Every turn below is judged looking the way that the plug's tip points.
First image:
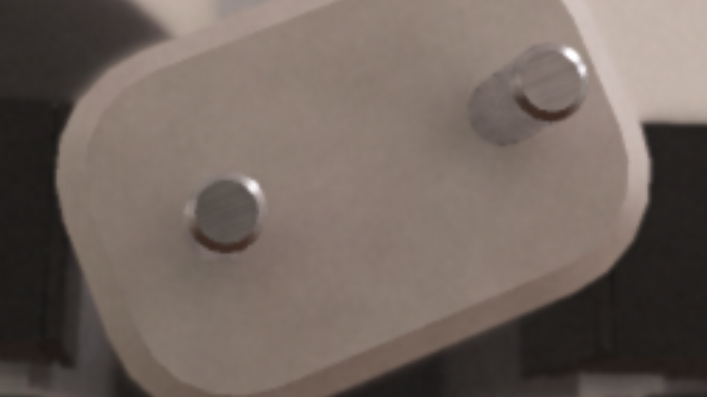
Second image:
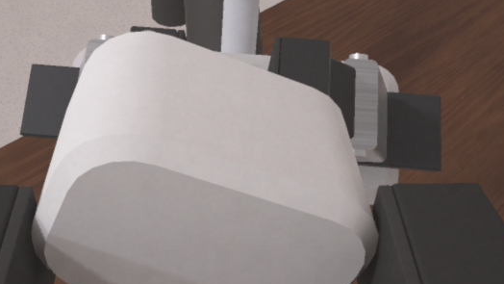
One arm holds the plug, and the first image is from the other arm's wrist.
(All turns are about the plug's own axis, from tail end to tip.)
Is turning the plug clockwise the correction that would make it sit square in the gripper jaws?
no
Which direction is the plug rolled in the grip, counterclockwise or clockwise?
clockwise
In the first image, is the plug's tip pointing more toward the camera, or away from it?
toward
